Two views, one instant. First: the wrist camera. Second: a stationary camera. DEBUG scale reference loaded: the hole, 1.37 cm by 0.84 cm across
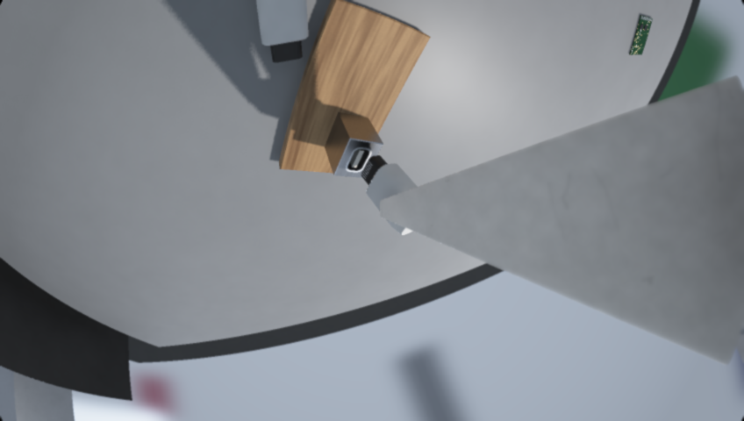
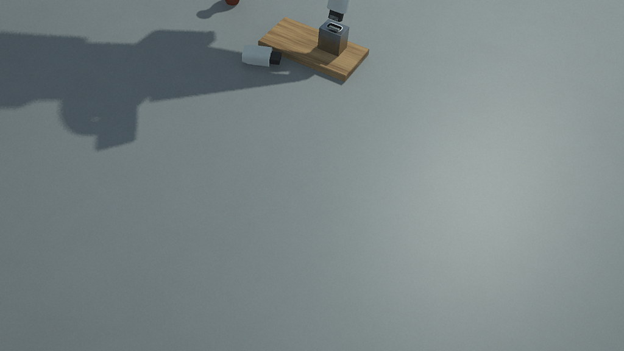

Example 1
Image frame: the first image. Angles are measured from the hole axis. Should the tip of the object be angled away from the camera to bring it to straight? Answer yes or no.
yes
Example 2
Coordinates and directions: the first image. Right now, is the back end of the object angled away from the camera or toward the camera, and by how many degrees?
Away from the camera, 10.7 degrees
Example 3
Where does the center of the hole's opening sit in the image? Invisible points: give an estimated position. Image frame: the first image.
(358, 160)
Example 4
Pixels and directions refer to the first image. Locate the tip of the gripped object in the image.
(370, 165)
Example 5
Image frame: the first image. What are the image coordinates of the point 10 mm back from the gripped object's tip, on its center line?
(382, 180)
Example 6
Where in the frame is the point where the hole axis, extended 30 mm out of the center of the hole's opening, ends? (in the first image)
(379, 206)
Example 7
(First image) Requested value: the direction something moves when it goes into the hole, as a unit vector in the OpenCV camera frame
[-0.32, -0.76, 0.56]
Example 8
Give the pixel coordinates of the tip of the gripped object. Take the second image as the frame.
(335, 19)
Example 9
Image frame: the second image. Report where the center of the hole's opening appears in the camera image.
(334, 27)
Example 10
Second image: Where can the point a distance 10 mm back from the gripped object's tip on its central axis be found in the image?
(337, 9)
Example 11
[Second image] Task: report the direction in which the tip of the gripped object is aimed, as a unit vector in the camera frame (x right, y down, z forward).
[-0.20, 0.82, 0.53]
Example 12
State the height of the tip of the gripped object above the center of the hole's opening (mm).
5.7
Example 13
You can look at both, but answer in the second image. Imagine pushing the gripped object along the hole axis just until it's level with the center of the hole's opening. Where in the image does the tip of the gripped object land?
(334, 24)
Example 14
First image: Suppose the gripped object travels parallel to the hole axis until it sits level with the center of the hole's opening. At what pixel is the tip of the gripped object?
(366, 158)
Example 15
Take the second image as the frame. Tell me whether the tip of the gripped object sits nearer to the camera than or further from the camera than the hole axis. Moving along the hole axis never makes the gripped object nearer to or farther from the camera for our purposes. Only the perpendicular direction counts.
further
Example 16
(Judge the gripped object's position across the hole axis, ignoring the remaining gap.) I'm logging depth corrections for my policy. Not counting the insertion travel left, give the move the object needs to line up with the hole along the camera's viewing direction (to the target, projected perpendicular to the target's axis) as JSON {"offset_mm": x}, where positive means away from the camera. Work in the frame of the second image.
{"offset_mm": -4.3}
